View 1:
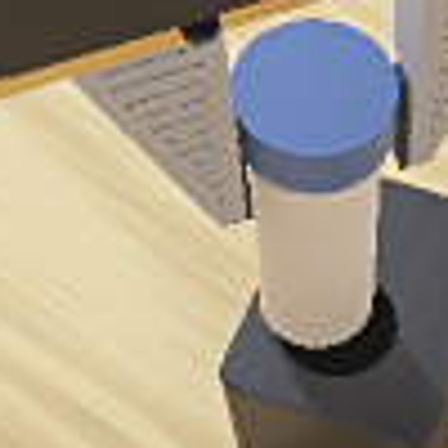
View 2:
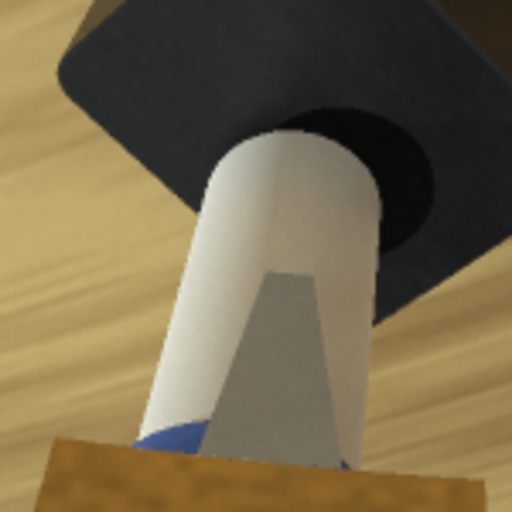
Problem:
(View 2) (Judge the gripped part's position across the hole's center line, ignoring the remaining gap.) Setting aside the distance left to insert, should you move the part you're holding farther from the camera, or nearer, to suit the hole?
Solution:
Nearer

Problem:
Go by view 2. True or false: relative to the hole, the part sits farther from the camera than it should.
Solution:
True

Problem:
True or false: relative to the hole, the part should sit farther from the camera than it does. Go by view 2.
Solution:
False

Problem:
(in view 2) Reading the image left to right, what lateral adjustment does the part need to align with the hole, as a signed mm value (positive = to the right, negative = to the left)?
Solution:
+5.2 mm
